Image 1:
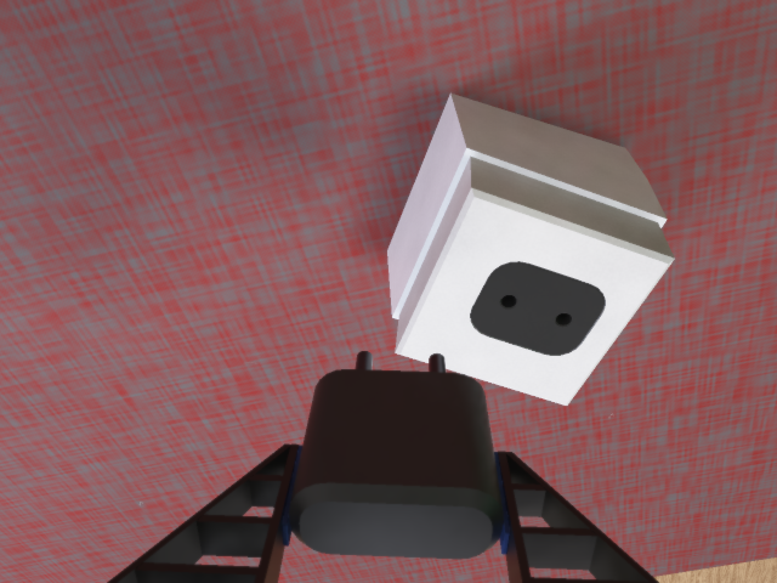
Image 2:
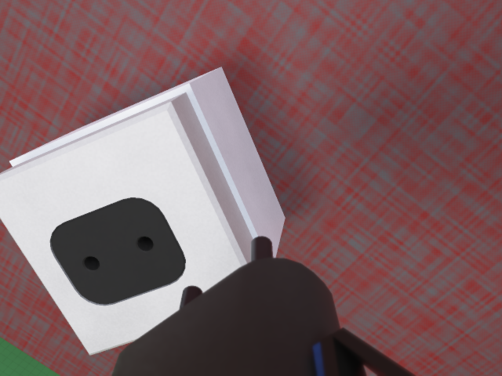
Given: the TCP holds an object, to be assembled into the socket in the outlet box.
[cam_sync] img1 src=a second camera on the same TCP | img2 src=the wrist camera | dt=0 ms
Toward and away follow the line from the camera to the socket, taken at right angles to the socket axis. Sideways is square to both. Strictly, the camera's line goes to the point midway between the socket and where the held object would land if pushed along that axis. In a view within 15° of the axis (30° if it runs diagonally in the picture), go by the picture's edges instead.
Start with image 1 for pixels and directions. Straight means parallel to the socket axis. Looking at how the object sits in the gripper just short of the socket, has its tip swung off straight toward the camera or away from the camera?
Its tip has swung 7.7° away from the camera.

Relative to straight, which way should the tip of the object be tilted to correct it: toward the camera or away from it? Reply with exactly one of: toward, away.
toward

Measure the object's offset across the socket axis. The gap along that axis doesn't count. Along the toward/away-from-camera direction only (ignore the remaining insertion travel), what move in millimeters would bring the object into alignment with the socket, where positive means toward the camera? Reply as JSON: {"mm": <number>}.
{"mm": -15.2}

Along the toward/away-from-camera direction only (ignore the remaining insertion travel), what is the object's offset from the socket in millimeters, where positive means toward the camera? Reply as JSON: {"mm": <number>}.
{"mm": 15.2}

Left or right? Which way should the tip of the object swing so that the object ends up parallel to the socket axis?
Right

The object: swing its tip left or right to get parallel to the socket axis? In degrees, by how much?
3.6 deg right
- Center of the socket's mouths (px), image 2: (117, 254)

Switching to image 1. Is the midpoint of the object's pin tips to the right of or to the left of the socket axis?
Left

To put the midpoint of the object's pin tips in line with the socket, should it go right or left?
Right
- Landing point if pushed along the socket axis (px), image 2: (240, 201)
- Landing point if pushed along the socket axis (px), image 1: (409, 275)
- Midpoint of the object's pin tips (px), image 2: (226, 268)
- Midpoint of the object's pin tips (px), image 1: (400, 357)
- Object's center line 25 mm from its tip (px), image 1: (399, 418)
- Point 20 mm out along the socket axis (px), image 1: (543, 353)
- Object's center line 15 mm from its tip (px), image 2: (221, 322)
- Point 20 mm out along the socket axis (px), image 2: (91, 290)
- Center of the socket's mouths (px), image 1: (536, 311)
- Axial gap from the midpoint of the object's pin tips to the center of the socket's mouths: 3.79 cm
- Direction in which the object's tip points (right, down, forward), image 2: [0.00, -0.47, 0.88]

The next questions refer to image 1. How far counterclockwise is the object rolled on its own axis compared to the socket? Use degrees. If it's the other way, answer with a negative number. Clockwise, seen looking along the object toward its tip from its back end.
18.0

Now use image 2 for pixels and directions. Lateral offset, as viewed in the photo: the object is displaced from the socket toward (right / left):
Right
